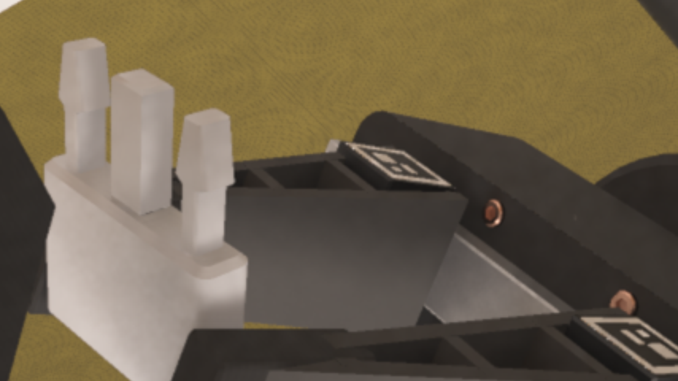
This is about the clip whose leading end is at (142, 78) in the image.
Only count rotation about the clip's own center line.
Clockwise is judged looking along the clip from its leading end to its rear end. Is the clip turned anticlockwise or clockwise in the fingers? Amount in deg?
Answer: 10° anticlockwise
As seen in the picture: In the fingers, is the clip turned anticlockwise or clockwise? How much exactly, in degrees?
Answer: 10° anticlockwise
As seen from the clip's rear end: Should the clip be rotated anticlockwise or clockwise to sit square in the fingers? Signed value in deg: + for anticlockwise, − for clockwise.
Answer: +10
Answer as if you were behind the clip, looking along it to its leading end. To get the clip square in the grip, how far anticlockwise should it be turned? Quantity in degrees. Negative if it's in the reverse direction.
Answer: +10
